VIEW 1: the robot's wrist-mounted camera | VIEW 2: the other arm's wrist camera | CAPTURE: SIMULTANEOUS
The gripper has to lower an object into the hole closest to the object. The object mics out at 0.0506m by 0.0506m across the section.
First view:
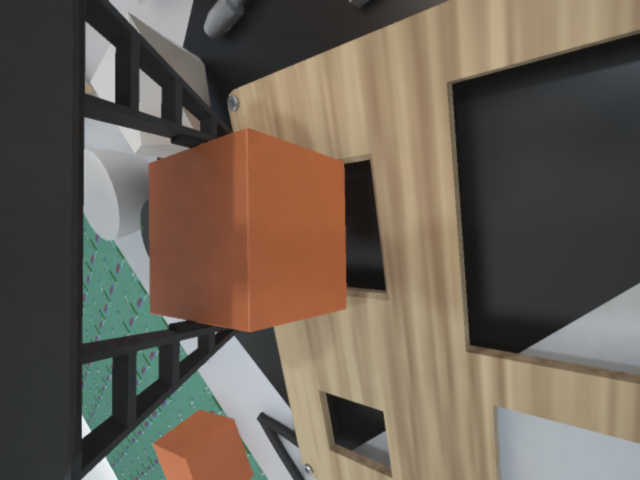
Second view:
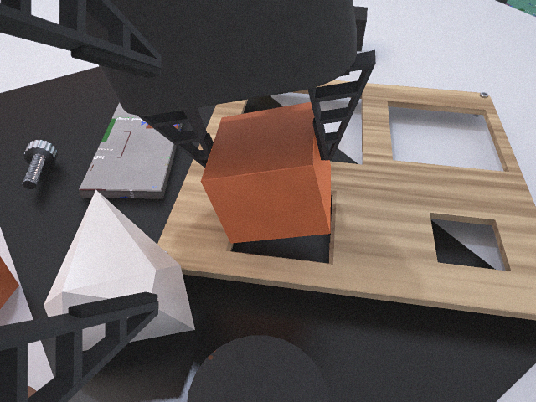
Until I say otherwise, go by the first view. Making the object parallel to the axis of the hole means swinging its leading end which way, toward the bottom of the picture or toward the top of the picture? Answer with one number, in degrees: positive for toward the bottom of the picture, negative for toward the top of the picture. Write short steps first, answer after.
Leading end at (292, 238)
30 mm back along its center line: (227, 235)
If it were straight, that would be at (230, 261)
The difference has a component of 25.1 px toward the top of the picture
At about 3.12 px/mm, that's 25.1 / 3.12 = 8.0 mm
Its rear end leans asin(8.0 / 30) = 15° that way, so its leading end points toward the bottom of the picture
So: -15
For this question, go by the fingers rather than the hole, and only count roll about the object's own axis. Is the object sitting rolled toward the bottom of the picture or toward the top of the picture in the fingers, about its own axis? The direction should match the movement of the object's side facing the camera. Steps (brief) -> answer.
Across its leading end, its midline runs from (291, 173) to (293, 303)
Square in the fingers, that would run from (292, 173) to (291, 303)
So it's rolled about 2° toward the top of the picture
So: up
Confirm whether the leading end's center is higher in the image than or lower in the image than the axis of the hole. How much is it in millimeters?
higher, 1.9 mm
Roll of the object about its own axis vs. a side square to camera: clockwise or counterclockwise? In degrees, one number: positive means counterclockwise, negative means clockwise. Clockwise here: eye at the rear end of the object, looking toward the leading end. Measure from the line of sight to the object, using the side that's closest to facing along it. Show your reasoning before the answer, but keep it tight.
Across its leading end, its midline runs from (291, 173) to (293, 303)
Square to the camera, that would run from (294, 172) to (289, 302)
So it's rolled about 4° counterclockwise
So: +4
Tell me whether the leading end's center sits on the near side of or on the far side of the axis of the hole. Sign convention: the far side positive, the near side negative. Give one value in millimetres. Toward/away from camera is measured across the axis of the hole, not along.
+2.5
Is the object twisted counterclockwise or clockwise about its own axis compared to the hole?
counterclockwise
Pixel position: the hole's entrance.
(321, 231)
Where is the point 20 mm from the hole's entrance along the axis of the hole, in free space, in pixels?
(289, 244)
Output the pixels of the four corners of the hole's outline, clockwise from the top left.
(266, 176), (367, 159), (384, 295), (287, 285)
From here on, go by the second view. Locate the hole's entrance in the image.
(285, 218)
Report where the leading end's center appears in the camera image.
(283, 203)
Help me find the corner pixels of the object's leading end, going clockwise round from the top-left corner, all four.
(245, 178), (331, 166), (330, 234), (230, 243)
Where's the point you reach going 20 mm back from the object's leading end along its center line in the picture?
(274, 175)
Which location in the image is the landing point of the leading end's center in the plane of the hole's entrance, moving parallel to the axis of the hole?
(282, 222)
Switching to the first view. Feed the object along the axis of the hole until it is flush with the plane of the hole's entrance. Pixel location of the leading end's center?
(315, 229)
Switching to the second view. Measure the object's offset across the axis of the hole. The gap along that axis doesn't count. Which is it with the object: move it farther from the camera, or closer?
Move it farther from the camera, 2.8 mm.
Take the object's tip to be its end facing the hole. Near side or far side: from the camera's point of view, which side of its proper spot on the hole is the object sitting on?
Near side
